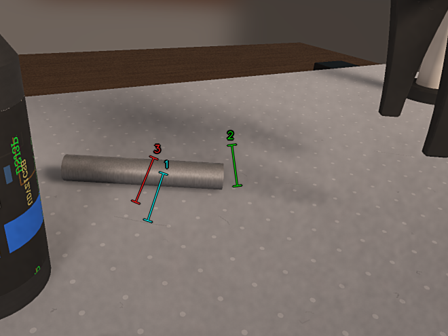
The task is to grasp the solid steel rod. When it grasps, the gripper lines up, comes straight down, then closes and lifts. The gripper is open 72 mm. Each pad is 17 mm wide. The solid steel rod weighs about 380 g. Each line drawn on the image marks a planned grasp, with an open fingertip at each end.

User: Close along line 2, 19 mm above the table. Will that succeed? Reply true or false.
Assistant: false
